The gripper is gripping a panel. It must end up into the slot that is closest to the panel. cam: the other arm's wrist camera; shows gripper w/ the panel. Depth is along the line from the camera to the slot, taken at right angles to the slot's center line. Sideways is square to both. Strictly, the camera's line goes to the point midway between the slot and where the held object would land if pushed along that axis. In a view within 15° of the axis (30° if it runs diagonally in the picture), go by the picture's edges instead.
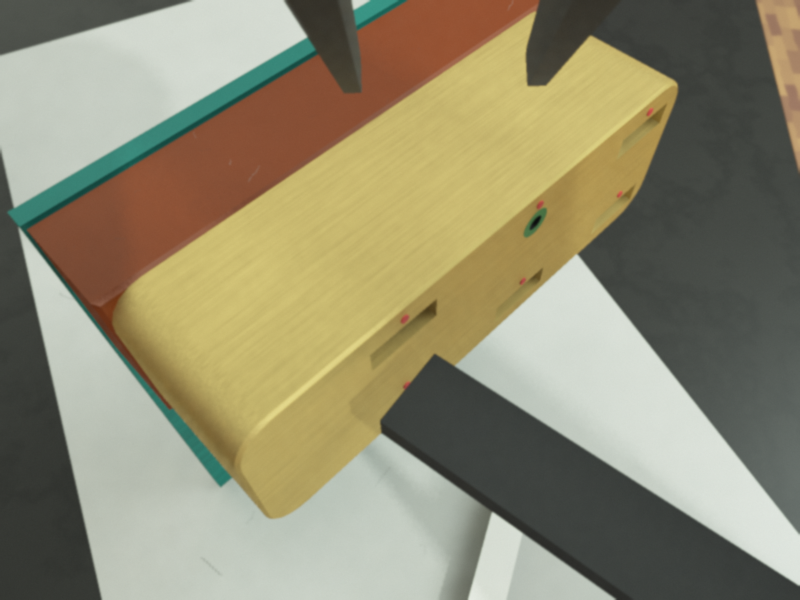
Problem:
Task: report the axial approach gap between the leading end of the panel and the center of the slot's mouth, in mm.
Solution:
9.1 mm

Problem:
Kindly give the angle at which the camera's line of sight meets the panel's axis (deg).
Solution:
75 degrees

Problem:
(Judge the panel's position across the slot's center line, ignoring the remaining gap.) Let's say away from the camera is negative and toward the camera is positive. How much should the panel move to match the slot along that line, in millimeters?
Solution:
-2.2 mm

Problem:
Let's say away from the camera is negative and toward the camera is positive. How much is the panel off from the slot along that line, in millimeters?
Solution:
+2.2 mm

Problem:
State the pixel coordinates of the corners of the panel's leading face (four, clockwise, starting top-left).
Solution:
(434, 352), (433, 366), (380, 432), (379, 420)

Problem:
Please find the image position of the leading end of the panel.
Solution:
(407, 392)

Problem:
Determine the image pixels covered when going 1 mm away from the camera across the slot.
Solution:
1.9

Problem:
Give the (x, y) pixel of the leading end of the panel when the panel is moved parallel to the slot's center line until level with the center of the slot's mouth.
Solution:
(374, 361)

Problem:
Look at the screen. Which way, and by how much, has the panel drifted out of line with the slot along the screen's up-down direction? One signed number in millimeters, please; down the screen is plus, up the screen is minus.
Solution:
+7.9 mm

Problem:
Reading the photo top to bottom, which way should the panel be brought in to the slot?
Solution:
Toward the top

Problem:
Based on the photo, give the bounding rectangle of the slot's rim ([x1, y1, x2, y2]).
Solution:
[370, 298, 437, 371]

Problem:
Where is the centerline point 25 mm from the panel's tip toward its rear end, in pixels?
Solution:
(522, 469)

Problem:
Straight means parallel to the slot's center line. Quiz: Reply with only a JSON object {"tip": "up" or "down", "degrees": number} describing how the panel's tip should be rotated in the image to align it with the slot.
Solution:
{"tip": "up", "degrees": 8}

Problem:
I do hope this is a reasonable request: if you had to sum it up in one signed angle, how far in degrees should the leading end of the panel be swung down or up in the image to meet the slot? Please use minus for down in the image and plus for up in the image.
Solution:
+8°

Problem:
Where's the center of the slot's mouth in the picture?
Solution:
(404, 334)

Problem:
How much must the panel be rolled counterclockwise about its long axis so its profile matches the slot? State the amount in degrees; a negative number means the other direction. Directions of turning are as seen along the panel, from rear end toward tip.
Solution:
0

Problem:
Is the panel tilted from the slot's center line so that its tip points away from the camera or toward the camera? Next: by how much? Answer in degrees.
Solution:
toward, 3 degrees

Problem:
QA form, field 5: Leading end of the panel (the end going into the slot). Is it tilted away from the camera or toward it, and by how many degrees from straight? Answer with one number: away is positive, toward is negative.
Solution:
-3°

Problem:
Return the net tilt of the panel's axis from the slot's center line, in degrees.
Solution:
9 degrees
